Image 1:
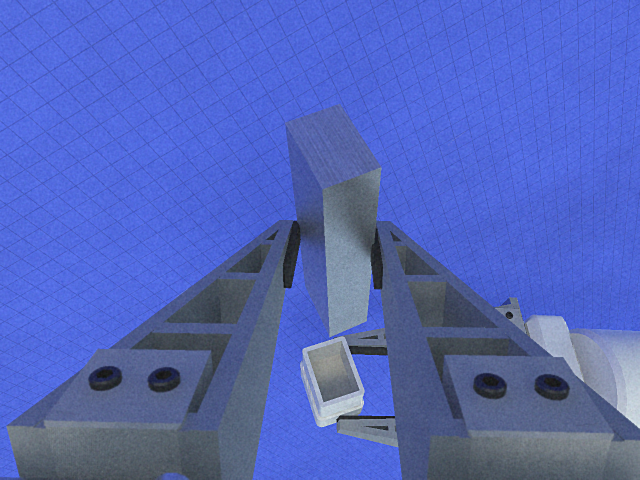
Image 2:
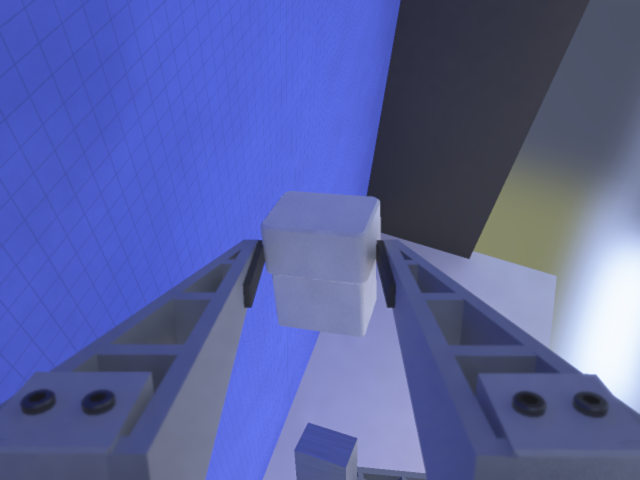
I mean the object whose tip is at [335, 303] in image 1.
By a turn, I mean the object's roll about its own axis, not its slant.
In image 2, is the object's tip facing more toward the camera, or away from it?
toward
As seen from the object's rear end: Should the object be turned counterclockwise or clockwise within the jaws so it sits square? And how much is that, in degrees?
25.5° clockwise
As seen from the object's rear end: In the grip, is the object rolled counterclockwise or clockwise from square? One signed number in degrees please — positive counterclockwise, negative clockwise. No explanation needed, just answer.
25.5
